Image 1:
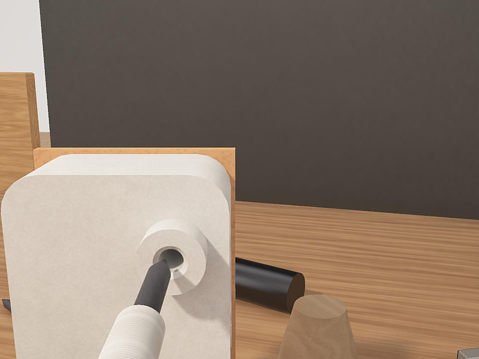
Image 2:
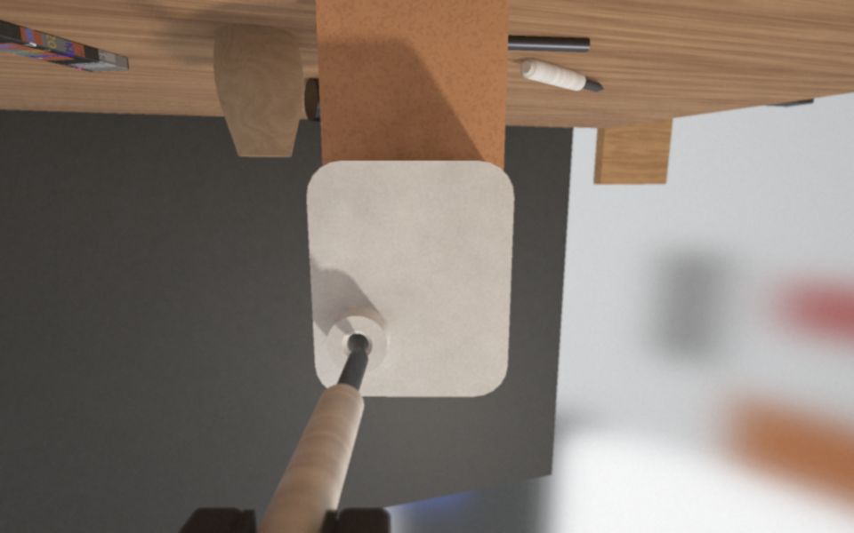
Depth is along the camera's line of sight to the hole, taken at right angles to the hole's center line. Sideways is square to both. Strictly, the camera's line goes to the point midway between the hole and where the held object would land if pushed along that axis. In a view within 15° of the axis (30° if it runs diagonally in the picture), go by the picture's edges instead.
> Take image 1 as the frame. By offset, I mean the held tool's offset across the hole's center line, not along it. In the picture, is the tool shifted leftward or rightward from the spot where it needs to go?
It's shifted leftward.

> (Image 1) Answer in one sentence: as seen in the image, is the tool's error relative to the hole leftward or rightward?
Its error is leftward.

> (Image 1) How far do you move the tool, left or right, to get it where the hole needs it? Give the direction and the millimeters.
1.7 mm right
